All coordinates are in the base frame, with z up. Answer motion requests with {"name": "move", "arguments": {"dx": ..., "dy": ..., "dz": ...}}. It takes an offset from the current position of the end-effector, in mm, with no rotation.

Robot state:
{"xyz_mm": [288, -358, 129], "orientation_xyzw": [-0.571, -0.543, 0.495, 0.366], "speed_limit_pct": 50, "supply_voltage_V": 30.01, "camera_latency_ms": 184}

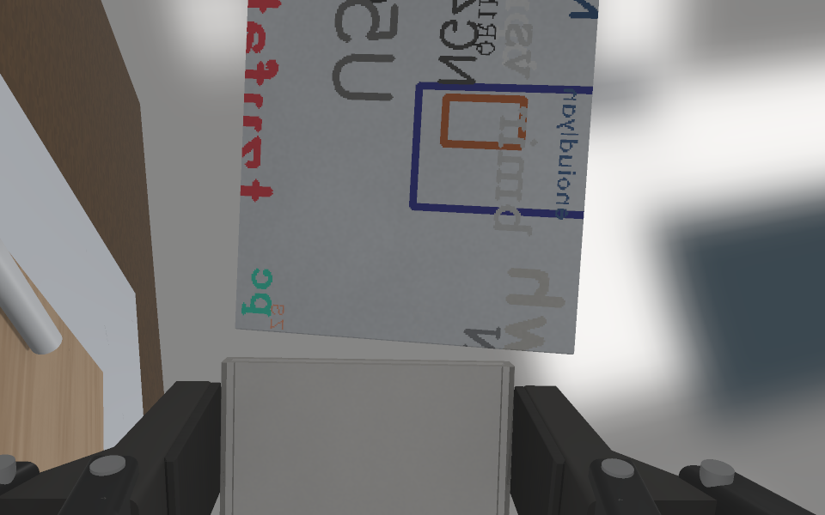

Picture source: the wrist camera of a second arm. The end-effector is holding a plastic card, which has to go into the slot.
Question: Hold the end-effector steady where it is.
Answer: {"name": "move", "arguments": {"dx": 0, "dy": 0, "dz": 0}}
